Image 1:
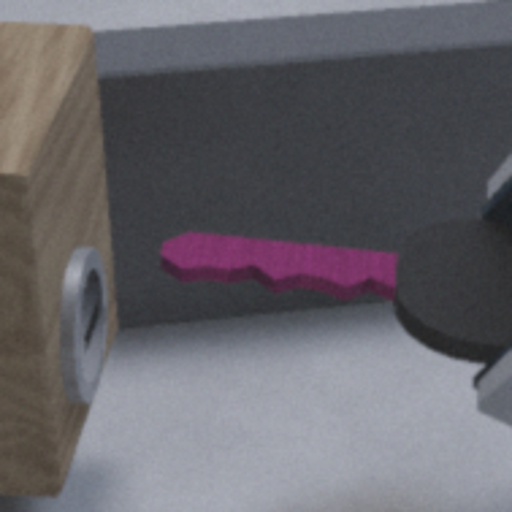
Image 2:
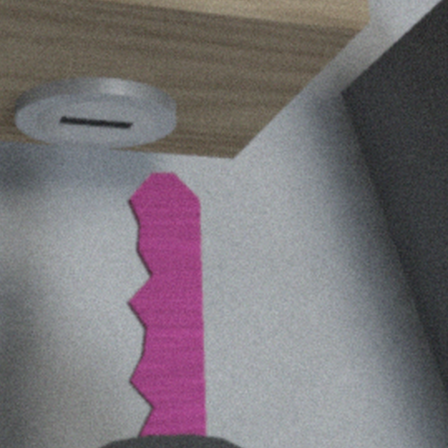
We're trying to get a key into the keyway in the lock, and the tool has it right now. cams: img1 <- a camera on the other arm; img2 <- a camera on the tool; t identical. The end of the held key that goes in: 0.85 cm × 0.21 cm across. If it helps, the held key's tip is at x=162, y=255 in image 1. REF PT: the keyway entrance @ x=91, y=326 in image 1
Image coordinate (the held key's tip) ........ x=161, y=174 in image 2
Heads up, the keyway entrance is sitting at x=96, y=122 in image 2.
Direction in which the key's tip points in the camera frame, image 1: [-0.99, -0.10, 0.00]
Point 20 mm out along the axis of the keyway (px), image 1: x=248, y=335
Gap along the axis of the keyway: 8.3 mm
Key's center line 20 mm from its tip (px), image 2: x=165, y=348
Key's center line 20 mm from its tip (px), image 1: x=319, y=271
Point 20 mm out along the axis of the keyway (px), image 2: x=95, y=284
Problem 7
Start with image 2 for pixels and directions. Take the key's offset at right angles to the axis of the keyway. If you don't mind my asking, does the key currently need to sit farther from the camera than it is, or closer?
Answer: farther
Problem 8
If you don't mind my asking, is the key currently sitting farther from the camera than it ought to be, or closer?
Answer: closer
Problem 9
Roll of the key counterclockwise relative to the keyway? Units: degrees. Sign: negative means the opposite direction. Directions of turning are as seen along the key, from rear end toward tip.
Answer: 3
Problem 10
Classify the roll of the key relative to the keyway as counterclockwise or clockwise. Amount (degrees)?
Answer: 3° counterclockwise
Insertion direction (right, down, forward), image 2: [-0.02, -0.96, 0.27]
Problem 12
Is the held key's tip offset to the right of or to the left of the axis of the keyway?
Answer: Right
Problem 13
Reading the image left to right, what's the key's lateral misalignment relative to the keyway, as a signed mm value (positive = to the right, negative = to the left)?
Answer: +7.7 mm
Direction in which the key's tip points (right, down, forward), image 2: [-0.03, -0.98, 0.19]
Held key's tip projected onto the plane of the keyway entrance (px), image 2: x=160, y=106
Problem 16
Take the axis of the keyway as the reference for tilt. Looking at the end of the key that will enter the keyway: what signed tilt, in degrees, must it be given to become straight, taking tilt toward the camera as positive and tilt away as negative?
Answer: -4°
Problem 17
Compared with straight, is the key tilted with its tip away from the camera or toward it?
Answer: It's tilted with its tip toward the camera.
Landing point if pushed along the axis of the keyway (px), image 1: x=96, y=251
